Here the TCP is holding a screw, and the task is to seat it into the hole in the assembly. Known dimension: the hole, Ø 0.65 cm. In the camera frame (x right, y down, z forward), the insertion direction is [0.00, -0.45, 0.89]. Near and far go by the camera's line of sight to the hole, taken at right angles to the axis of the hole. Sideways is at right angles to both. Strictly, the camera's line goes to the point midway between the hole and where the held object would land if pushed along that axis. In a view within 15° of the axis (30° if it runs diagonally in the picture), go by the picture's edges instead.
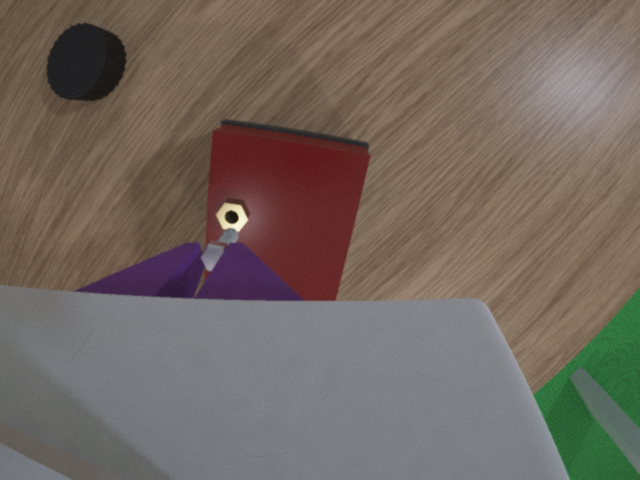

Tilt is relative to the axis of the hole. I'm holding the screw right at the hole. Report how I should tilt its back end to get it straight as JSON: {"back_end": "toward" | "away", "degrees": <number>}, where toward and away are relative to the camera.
{"back_end": "away", "degrees": 6}
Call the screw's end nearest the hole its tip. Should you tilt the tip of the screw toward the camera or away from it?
toward
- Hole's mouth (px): [231, 217]
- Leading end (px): [231, 234]
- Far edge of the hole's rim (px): [228, 223]
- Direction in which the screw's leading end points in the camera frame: [-0.02, -0.35, 0.94]
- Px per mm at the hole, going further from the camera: 2.1
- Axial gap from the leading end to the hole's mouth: 16 mm
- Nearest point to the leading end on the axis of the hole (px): [222, 233]
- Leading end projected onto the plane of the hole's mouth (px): [240, 217]
